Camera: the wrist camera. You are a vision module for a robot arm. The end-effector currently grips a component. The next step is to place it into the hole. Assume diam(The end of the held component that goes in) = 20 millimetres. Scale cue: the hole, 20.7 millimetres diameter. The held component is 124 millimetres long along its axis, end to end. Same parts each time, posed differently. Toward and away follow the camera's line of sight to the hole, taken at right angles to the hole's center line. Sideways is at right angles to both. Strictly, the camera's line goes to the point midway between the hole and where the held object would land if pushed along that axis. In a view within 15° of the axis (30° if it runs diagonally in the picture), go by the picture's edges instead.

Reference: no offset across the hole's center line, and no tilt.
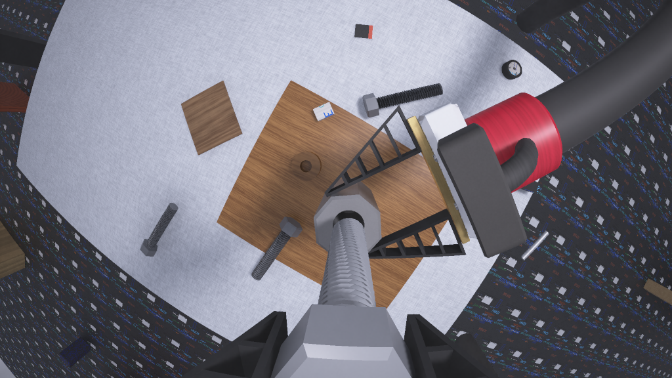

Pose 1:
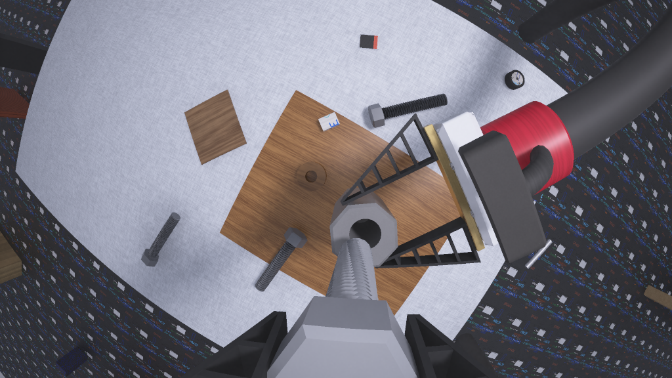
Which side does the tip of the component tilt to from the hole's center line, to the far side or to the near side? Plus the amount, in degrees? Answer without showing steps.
5° to the far side
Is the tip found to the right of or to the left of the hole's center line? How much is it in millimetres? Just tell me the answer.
7.5 mm left
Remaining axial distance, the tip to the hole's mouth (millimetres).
13.7 mm

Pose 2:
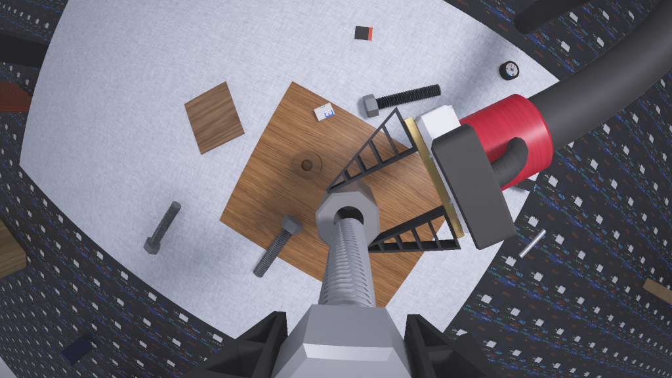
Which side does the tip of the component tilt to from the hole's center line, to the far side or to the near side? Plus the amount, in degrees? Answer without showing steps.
0°
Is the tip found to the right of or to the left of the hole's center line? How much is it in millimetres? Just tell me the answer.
0.2 mm right
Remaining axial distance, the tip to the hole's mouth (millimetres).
Hard to tell at this size: probably 9 to 31 mm. A closer look would help.

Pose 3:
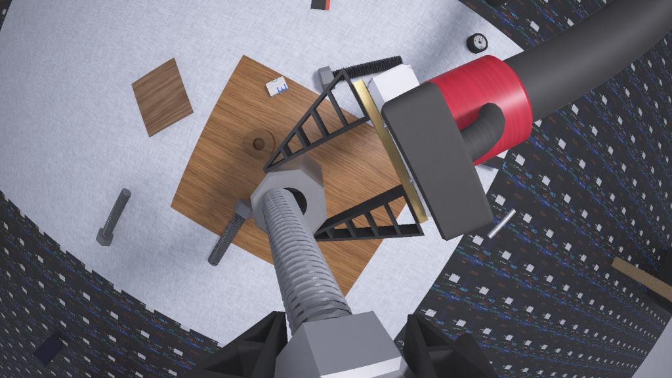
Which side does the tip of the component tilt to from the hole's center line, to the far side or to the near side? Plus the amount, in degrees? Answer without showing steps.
2° to the near side
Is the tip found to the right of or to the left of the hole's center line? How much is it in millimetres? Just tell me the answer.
5.8 mm left
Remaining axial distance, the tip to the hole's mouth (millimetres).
2.6 mm

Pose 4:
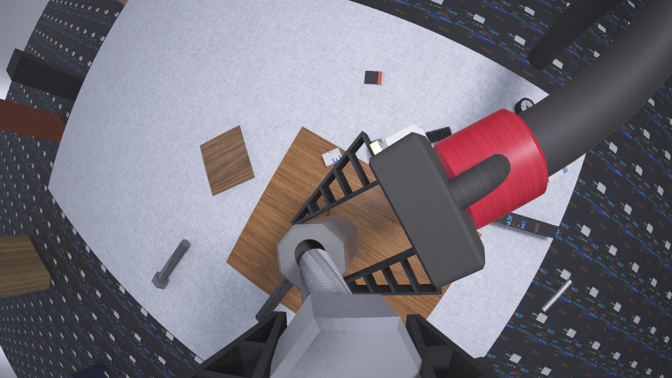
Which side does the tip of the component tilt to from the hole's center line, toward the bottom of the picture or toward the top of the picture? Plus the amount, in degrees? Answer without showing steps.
0°
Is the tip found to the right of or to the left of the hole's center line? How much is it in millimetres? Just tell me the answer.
4.7 mm right
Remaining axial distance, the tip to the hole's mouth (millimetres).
5.1 mm

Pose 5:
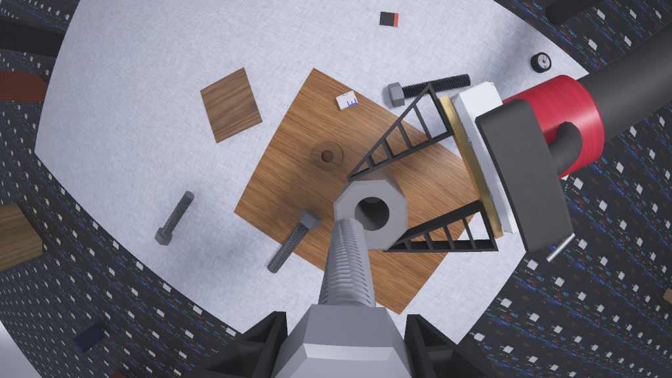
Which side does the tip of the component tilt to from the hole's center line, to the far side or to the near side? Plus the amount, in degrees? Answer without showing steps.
1° to the far side
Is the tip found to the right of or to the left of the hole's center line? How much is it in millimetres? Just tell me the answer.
11.9 mm left
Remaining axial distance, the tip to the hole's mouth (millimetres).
Hard to tell from nearly end-on: probably 0 to 4 mm. A side view would help.

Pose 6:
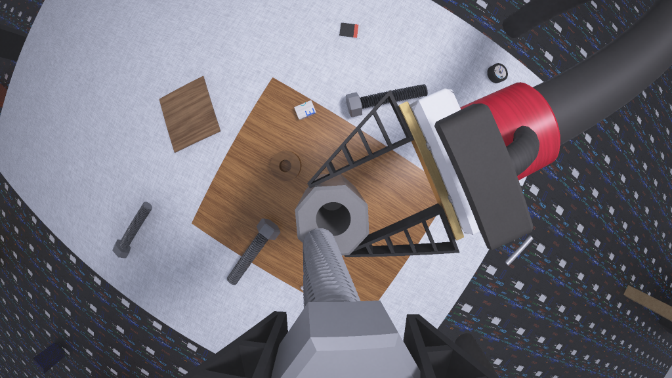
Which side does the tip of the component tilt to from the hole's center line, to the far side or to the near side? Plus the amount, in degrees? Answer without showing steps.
2° to the far side
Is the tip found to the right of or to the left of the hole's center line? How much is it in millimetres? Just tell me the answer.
8.1 mm left
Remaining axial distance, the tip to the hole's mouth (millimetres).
Hard to tell from nearly end-on: probably 0 to 4 mm. A side view would help.

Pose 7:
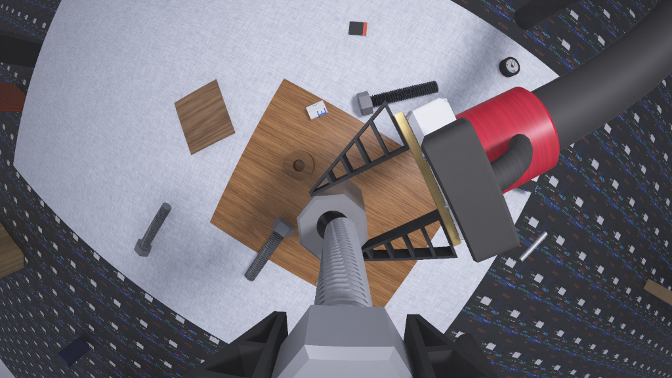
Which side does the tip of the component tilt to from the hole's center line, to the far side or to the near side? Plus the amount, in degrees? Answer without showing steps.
0°
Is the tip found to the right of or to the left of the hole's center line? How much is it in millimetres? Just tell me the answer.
5.5 mm right
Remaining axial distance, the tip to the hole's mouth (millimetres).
8.3 mm
